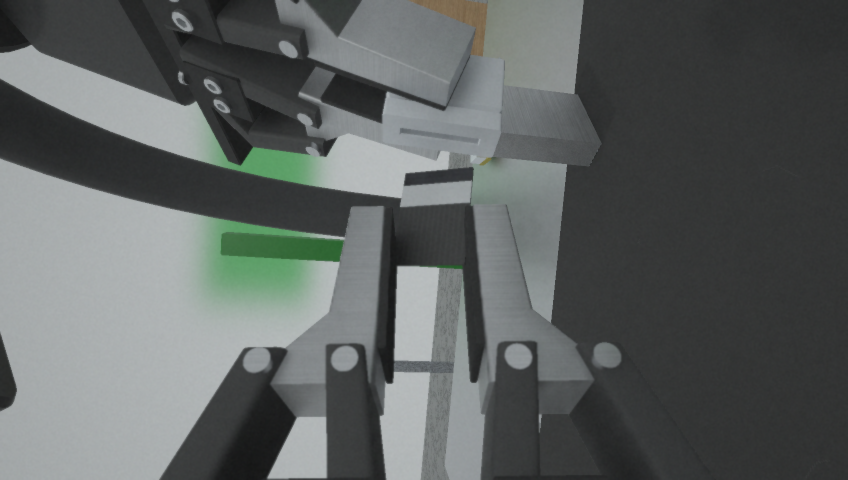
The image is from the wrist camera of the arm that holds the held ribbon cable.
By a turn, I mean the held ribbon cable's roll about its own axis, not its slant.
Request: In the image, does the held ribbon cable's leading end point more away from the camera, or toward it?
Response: away
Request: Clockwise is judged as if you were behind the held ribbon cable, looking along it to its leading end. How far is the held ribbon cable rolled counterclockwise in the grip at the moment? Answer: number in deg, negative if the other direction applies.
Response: 18.0
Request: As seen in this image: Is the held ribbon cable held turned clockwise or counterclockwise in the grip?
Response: counterclockwise
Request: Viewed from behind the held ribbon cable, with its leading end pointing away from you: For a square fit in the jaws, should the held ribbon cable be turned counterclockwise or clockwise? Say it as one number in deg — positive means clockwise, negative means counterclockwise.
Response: 18.0
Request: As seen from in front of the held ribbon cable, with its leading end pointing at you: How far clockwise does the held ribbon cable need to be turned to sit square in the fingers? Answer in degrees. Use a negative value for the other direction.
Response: -18.0
